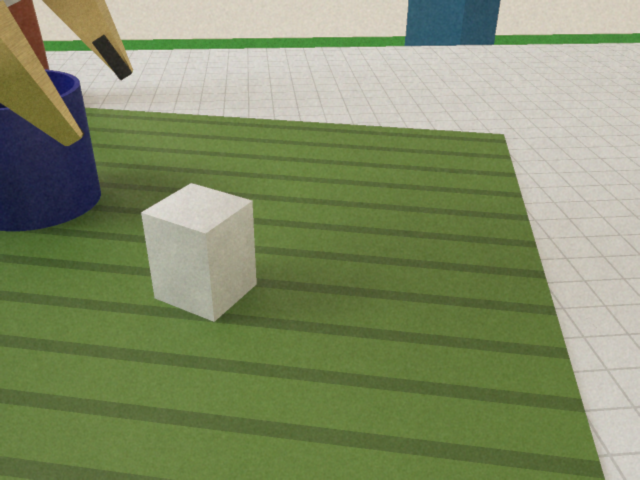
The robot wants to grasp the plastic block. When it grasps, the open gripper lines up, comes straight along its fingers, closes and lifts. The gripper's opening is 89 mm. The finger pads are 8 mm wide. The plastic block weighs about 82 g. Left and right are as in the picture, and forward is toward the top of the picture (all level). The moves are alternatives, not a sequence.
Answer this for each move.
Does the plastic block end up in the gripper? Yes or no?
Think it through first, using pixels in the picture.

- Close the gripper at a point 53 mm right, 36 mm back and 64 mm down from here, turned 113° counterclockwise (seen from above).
Open fingertips: [120, 273] and [294, 234]
Their height above the table: 43 mm
Way in: clear.
The fingers overlap it by 6 mm from their tips.
They meet a corner or a slope.
That's too steep for friction to hold.
Answer: No

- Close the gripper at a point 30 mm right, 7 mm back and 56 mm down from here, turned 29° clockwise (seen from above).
Open fingertips: [117, 251] and [223, 179]
Their height above the table: 50 mm
Way in: clear.
The fingers overlap it by 8 mm from their tips.
Width at the pads: 39 mm
Once gripped, the pads press on it head-on.
Weight: about 82 g
Center of mass: [202, 250]
The pads can hold that.
Answer: Yes

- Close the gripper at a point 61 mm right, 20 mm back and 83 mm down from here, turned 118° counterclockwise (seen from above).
Open fingertips: [153, 290] and [306, 245]
Their height above the table: 23 mm
Way in: clear.
The fingers overlap it by 26 mm from their tips.
They meet a corner or a slope.
That's too steep for friction to hold.
Answer: No
